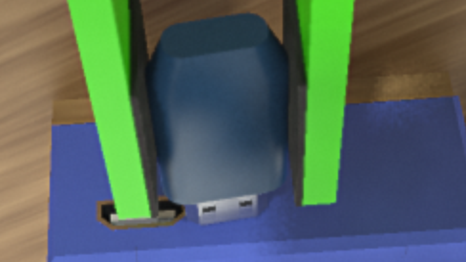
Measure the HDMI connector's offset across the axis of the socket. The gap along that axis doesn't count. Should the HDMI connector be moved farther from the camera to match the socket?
Yes
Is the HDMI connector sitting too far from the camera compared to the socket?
No
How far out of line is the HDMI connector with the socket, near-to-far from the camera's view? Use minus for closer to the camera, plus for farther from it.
-3 mm
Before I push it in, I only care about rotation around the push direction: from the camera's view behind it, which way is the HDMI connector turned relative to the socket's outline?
Counterclockwise
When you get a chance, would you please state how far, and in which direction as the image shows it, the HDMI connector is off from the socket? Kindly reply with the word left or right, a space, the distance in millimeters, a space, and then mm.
right 15 mm
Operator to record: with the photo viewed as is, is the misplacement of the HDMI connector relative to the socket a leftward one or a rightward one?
Rightward
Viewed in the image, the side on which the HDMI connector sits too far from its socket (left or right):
Right
